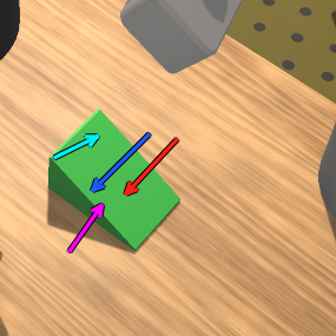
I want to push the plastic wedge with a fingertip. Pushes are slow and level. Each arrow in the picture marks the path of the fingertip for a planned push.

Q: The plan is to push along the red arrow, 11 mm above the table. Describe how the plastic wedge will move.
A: It slides, and turns clockwise by about 35° (seen from above).
